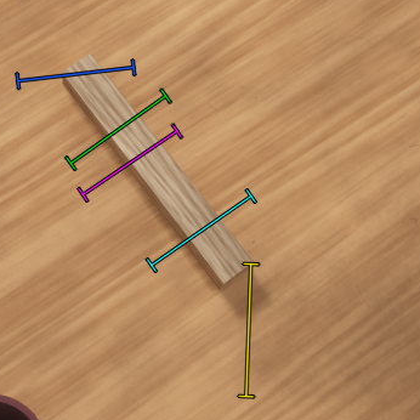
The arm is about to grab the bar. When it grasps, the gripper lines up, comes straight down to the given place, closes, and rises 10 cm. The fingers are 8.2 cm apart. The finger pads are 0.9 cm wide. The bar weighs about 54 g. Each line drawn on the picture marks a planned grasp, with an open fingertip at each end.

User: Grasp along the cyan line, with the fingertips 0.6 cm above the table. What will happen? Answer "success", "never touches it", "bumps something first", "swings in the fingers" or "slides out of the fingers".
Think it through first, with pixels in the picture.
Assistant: Open fingertips: (151, 265) and (251, 196)
Way in: clear.
The fingers overlap it by 1.5 cm from their tips.
Width at the pads: 2.3 cm
Once gripped, the pads press on it head-on.
Weight: about 54 g
Center of mass: (153, 168), 5.2 cm horizontally from the middle of where it's gripped
The pads can hold that.
Answer: success
